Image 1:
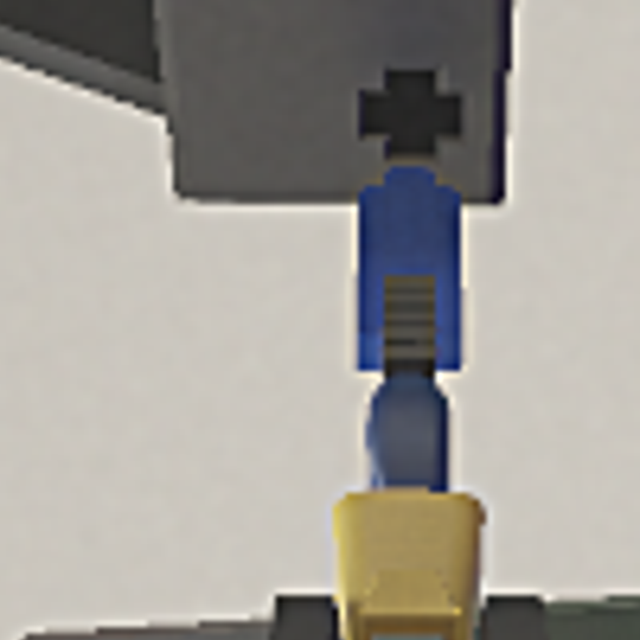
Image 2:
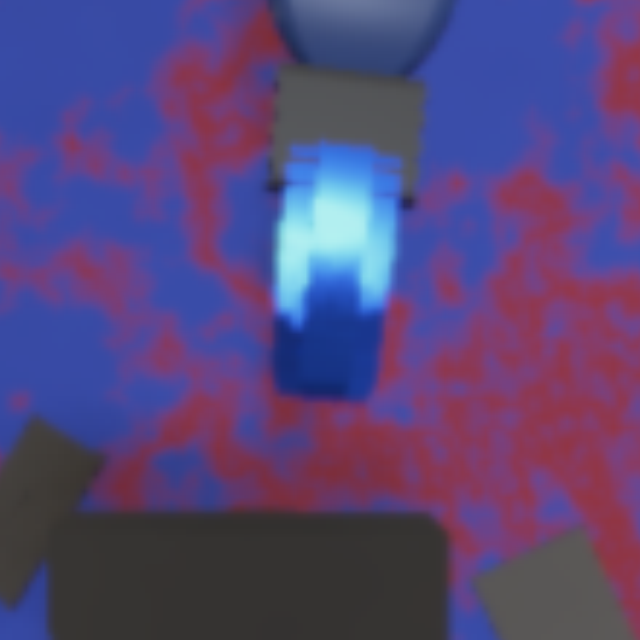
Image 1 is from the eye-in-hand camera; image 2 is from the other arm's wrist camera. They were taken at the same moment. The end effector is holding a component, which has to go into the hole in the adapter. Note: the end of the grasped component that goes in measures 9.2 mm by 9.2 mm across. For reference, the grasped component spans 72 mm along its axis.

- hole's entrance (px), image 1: (413, 116)
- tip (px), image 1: (409, 199)
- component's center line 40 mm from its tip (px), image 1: (409, 536)
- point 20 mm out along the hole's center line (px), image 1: (413, 245)
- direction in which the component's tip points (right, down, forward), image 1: [-0.03, -0.81, 0.58]
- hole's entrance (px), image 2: (289, 510)
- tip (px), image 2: (321, 398)
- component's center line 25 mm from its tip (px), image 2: (350, 91)
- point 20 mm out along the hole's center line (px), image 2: (290, 271)
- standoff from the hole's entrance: 9.5 mm
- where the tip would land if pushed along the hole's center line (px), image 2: (321, 511)
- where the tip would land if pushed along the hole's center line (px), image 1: (409, 141)

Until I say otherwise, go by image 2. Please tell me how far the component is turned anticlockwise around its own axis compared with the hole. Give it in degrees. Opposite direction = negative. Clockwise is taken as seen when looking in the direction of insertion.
0

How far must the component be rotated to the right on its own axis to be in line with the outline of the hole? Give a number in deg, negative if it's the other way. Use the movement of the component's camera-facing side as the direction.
0

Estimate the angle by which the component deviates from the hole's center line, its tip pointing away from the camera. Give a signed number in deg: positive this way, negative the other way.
0

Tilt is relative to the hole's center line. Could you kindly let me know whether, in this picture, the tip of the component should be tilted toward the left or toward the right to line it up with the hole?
The tip should be tilted toward the right.

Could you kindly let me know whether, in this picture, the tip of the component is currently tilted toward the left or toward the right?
The tip is tilted toward the left.
